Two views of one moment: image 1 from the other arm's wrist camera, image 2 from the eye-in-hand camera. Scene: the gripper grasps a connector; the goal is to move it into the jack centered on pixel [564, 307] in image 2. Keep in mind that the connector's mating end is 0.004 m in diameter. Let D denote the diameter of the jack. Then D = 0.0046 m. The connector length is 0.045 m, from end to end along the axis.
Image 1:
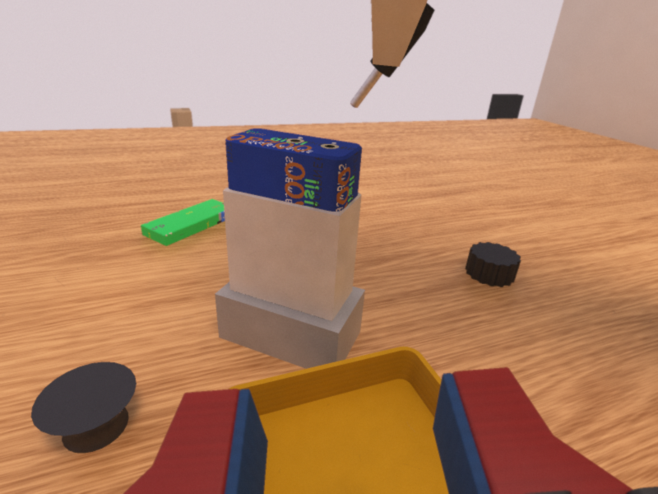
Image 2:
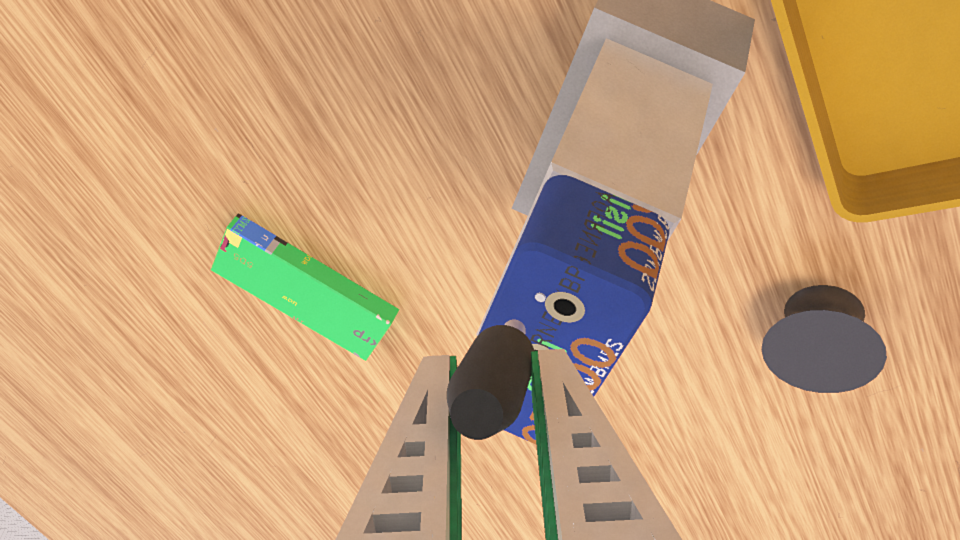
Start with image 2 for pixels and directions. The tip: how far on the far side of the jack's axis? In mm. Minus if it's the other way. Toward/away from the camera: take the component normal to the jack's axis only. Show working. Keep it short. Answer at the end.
Image 2: tip at (514, 330), jack at (564, 307)
Image 1: tip at (353, 105), jack at (329, 146)
Let g be the gap along the axis, d the offset away from image 2's camera, and s the offset to the right in image 2
s ≈ -7.1 mm
In image 2 it looks 6.7 mm out along the axis: 0.71 g + 0.7 d + 0.02 s = 6.7
In image 1 it looks 8.9 mm across the axis (right is positive): -0.96 d - 0.29 s = 8.9
Solving: g = 16.7 mm, d = -7.1 mm
Answer: -7.1

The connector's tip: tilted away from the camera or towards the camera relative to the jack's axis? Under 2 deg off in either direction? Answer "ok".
Away

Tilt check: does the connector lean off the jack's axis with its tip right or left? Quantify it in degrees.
0 deg
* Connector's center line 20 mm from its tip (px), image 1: (383, 64)
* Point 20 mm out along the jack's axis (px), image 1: (332, 97)
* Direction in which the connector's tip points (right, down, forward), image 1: [-0.57, 0.63, 0.53]
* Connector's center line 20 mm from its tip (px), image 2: (501, 360)
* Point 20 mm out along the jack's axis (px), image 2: (538, 383)
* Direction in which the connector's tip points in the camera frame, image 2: [0.14, -0.16, 0.98]
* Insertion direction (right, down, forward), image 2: [0.30, -0.64, 0.71]
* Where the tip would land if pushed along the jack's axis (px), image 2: (538, 269)
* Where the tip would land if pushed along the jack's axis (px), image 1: (350, 144)
